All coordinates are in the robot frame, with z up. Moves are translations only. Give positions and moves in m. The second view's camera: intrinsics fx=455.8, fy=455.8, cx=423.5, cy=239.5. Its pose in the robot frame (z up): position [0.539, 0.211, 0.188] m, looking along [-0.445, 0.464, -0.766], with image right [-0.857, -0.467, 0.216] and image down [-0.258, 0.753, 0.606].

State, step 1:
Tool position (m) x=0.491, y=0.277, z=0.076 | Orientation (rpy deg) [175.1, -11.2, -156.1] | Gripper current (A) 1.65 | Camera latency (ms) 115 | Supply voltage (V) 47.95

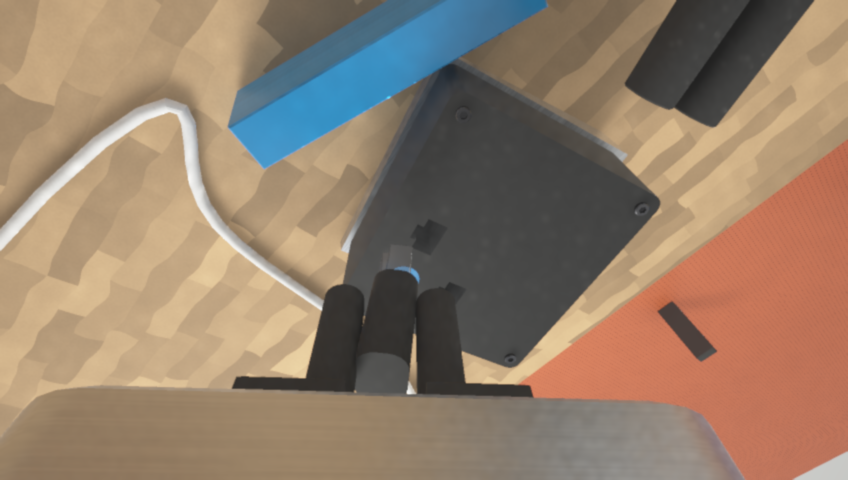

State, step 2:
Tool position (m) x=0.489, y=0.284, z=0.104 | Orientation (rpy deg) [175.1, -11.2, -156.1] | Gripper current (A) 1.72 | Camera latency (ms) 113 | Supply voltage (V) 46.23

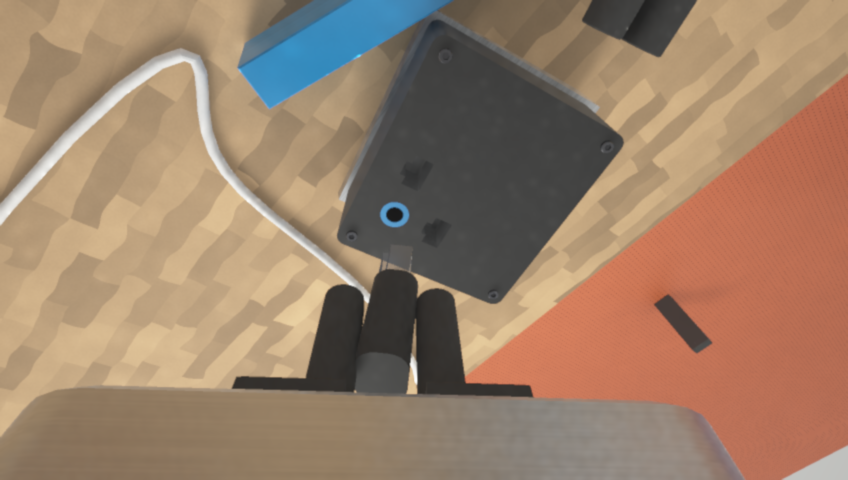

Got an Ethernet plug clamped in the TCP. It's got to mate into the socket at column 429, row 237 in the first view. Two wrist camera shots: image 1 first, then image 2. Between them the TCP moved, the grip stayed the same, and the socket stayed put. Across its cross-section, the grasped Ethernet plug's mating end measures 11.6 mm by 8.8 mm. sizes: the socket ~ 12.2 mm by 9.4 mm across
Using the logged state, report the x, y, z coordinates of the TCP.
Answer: x=0.489, y=0.284, z=0.104
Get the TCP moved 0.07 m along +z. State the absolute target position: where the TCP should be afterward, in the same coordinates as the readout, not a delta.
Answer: x=0.489, y=0.284, z=0.174
